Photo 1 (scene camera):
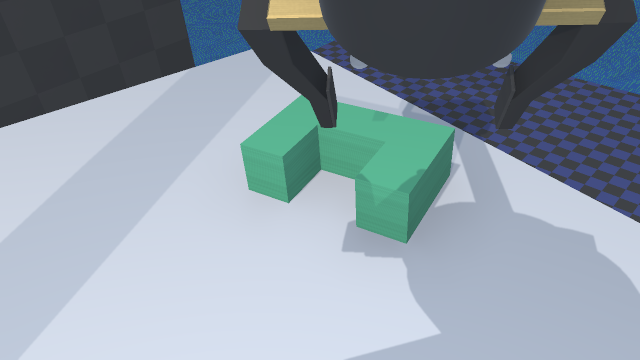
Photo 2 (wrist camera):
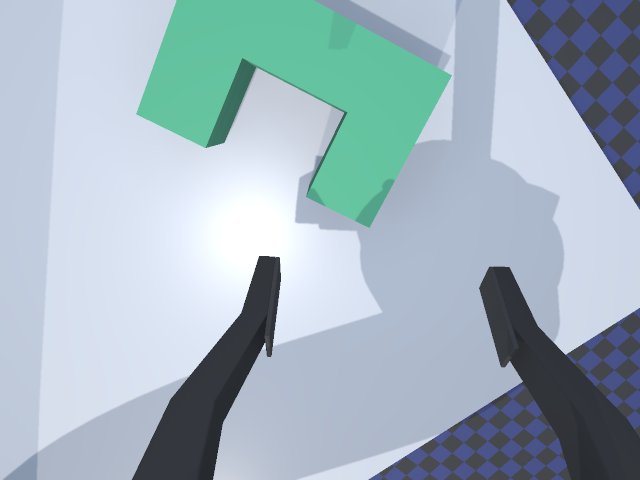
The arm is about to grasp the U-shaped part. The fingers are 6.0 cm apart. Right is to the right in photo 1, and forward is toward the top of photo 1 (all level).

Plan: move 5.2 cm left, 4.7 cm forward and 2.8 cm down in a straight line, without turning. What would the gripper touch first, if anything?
Nothing
